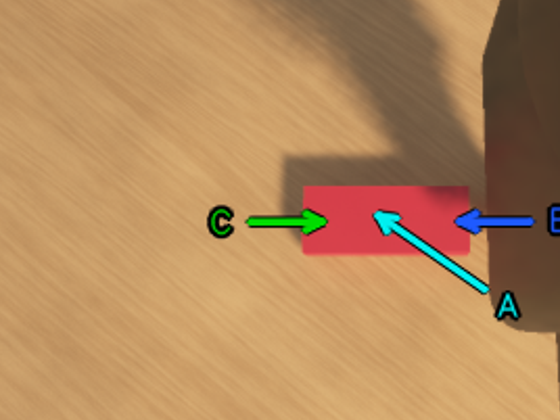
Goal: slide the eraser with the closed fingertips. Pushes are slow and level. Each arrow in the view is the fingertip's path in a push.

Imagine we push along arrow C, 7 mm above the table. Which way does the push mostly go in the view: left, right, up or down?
right

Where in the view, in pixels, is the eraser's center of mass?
(386, 221)

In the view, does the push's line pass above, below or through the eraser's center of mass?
Through it

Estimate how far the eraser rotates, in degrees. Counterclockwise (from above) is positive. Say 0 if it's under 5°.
0
